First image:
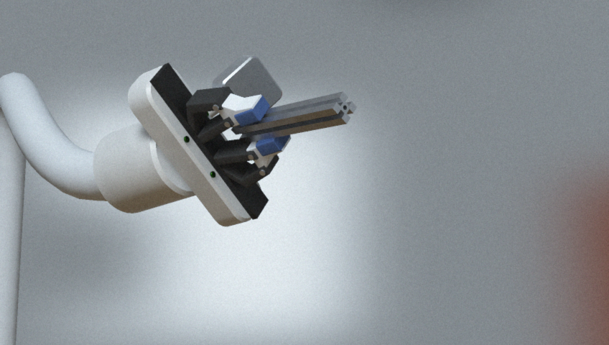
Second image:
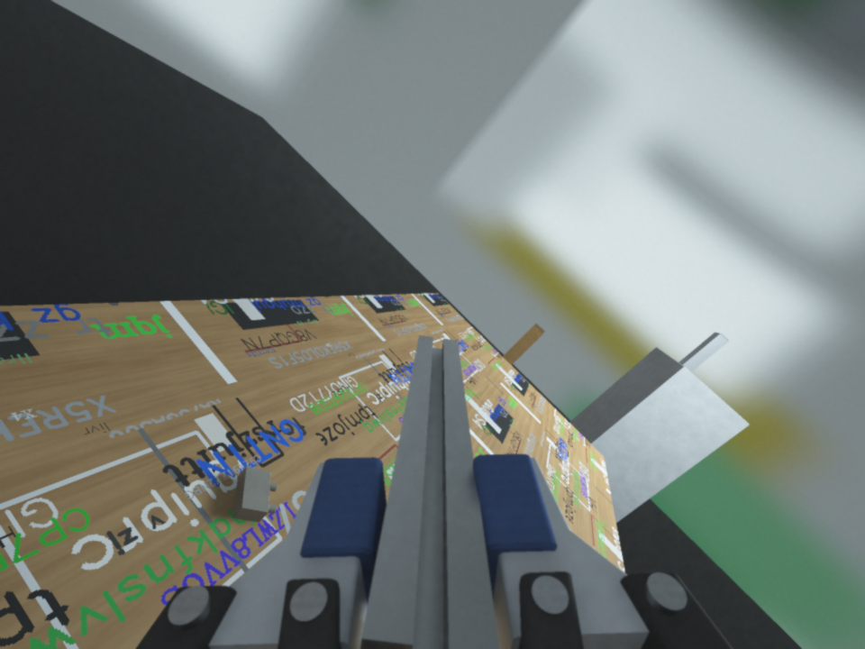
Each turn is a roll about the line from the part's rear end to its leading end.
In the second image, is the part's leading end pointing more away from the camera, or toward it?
Away

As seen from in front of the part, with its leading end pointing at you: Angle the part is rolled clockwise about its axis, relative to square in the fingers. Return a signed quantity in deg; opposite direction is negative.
-8.4

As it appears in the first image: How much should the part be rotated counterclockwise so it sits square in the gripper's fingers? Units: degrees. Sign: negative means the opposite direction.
-8.4
